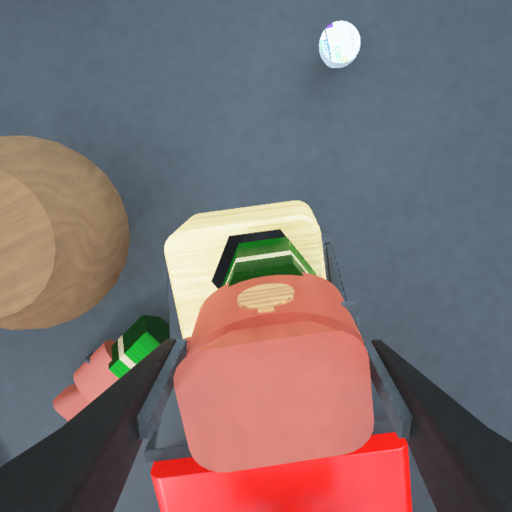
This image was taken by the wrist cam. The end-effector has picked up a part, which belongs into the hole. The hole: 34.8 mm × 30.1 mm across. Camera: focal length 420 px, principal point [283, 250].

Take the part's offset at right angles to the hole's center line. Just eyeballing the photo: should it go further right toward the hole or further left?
It should go further left.
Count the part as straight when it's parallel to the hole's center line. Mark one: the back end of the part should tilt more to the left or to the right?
left
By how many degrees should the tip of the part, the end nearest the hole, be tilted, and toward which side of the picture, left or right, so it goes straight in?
2.7° to the right
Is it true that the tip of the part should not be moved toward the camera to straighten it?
Yes
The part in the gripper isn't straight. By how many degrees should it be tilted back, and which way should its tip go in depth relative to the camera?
1.6°, tip away from the camera
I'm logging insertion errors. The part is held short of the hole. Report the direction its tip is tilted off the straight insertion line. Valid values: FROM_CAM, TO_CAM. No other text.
TO_CAM
